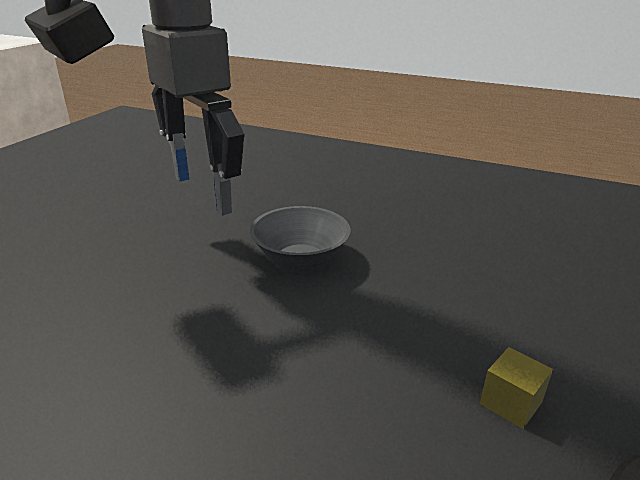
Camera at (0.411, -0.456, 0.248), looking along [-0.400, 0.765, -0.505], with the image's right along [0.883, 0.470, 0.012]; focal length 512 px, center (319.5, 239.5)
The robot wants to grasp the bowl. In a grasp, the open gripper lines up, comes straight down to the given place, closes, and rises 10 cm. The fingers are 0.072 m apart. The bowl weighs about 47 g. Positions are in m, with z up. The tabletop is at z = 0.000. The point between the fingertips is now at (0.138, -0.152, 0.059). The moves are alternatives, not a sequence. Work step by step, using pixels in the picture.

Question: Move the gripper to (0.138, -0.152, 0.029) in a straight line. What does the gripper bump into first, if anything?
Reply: Path of the gripper's tip: (202, 194) to (205, 225)
Height above the table: 0.059 m to 0.029 m
Nothing is in the way.
Answer: Nothing

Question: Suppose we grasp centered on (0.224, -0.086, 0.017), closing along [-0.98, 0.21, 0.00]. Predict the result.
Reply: Open fingertips: (297, 217) and (356, 242)
Their height above the table: 0.017 m
Way in: clear.
The fingers overlap it by 0.016 m from their tips.
They meet a corner or a slope.
That's too steep for friction to hold.
Answer: It slips out as the fingers close.
